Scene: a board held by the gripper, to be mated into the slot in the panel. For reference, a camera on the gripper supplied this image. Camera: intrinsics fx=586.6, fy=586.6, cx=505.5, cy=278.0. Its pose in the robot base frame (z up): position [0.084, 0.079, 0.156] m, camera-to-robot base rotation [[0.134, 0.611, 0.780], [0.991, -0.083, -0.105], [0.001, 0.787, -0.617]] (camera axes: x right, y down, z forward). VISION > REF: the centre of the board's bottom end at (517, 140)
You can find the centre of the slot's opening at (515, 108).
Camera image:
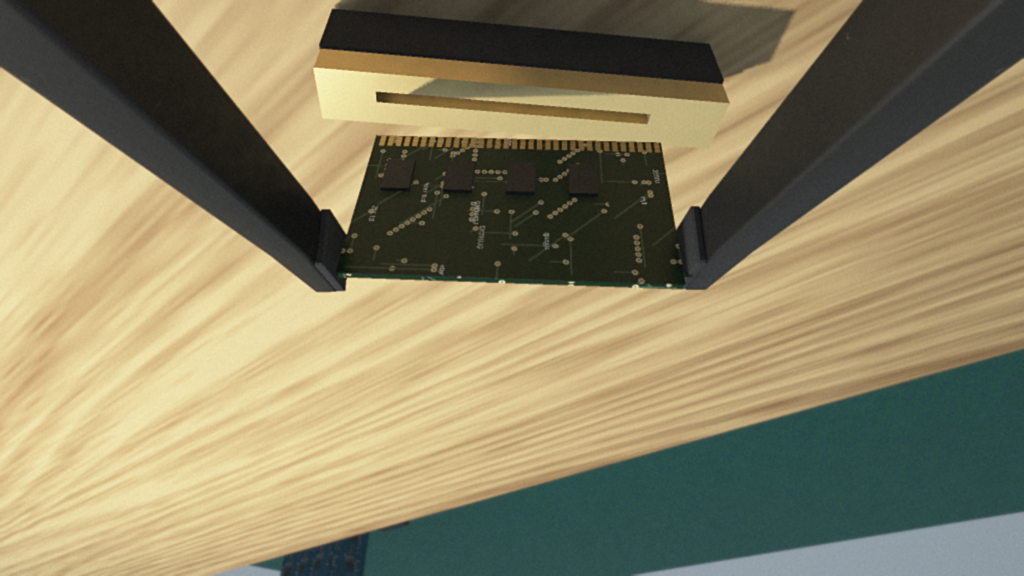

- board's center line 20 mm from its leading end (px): (513, 198)
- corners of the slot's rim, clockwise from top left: (375, 91), (651, 114), (647, 124), (376, 102)
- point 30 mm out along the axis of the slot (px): (516, 188)
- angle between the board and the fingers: 72°
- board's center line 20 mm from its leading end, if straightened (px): (518, 198)
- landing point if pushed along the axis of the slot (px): (516, 108)

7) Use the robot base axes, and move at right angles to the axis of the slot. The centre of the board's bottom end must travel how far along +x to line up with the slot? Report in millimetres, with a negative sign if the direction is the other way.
-0.1

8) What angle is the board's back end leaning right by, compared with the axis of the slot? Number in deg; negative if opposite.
-3

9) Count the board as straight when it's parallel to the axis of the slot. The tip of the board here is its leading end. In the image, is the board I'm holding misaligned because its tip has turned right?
Yes

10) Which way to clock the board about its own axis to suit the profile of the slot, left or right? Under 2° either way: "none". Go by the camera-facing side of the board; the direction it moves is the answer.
right

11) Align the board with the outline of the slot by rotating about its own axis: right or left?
right

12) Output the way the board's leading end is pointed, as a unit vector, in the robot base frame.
[0.01, 0.05, -1.00]

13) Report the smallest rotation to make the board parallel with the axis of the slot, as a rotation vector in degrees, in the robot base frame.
[-3, 1, 0]
